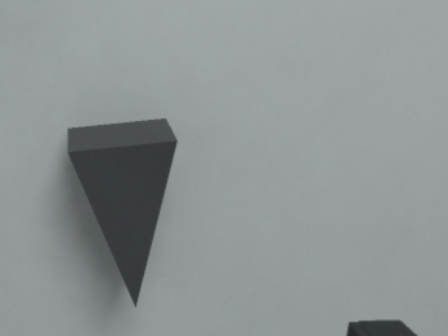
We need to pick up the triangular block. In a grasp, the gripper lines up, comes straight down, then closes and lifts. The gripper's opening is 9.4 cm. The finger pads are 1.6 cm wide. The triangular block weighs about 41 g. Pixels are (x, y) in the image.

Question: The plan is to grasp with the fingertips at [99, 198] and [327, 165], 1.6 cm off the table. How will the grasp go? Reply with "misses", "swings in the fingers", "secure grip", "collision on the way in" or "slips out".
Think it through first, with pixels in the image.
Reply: Way in: a finger hits the triangular block at [98, 223].
Answer: collision on the way in
